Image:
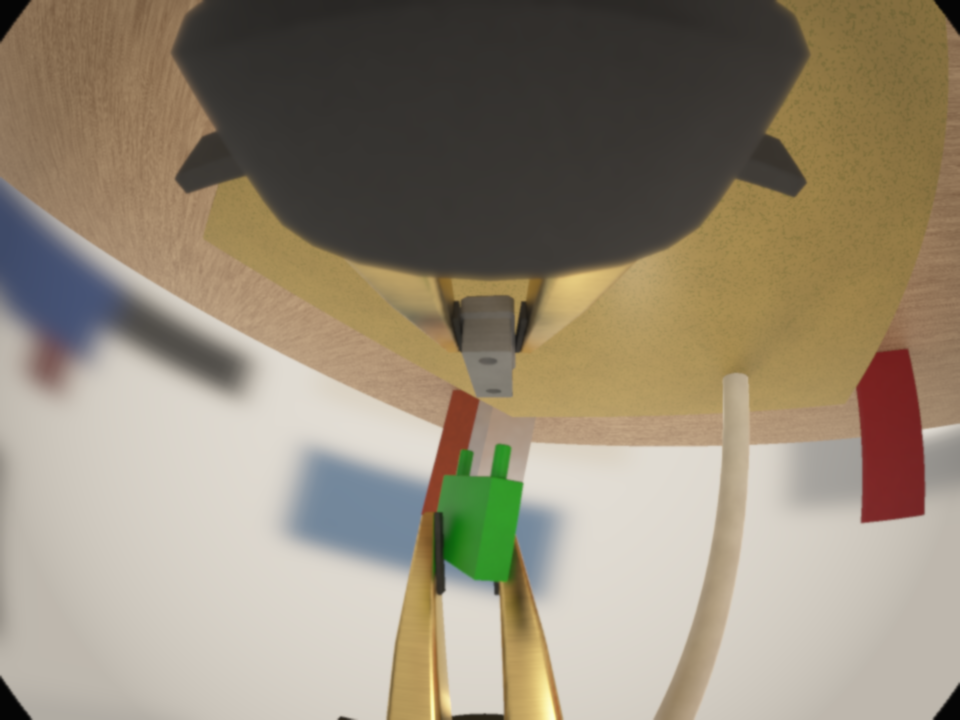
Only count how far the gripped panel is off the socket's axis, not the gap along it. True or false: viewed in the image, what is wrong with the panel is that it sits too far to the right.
False
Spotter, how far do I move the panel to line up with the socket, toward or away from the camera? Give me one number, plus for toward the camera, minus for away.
+3.8 mm
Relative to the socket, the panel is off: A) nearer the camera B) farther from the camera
B
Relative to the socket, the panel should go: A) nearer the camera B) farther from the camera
A
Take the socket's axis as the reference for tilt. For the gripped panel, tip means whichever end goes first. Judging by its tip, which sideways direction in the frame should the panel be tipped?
Left
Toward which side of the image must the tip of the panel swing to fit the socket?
Left
